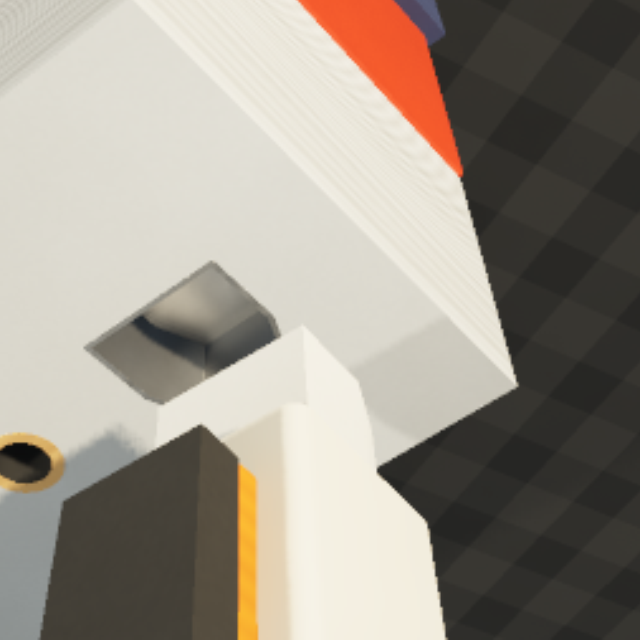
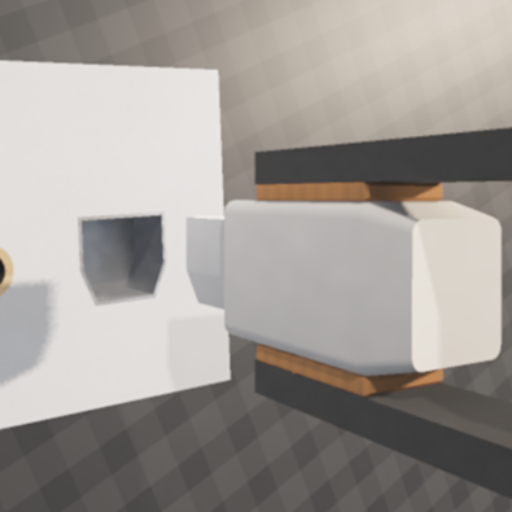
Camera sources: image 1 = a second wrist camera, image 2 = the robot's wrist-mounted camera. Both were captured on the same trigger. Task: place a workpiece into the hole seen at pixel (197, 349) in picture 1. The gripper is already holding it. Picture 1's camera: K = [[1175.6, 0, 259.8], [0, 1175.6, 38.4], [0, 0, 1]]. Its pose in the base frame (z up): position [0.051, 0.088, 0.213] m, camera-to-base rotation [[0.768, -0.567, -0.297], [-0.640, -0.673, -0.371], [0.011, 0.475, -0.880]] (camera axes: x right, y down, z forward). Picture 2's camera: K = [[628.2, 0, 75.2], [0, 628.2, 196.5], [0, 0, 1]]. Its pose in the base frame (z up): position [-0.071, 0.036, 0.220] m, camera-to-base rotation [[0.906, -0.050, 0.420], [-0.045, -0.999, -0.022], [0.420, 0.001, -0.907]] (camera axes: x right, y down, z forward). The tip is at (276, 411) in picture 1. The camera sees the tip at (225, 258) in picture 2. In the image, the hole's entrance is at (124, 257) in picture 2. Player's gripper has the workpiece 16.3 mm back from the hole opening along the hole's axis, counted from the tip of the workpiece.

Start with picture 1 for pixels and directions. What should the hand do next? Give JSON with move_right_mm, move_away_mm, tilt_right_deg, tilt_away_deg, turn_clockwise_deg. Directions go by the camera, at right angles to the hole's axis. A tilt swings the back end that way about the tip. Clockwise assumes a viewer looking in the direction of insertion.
{"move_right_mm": -8.1, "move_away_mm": 7.5, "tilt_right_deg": 0, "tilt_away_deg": 0, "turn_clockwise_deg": -3}
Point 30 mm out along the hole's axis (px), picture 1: (185, 590)
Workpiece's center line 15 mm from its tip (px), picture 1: (280, 545)
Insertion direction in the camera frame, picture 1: [-0.01, -0.47, 0.88]
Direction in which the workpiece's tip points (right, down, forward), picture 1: [-0.01, -0.48, 0.88]
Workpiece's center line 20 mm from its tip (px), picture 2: (311, 270)
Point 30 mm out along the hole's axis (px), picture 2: (223, 276)
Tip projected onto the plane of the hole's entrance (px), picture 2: (173, 251)
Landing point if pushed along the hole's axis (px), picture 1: (273, 296)
